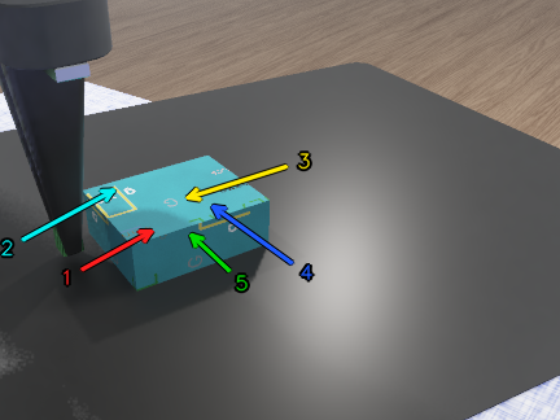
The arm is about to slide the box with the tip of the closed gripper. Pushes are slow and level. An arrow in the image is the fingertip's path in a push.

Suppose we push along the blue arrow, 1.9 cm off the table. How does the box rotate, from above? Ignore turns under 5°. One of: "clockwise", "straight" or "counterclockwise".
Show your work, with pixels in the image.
The push goes from (291, 262) to (213, 206).
In the image, it goes mostly left.
The center of mass is at (175, 216). Projected to the push's height, it's at (175, 210).
The push's line passes above the center of mass.
Pushing left, above the center of mass, turns it counterclockwise.
Answer: counterclockwise
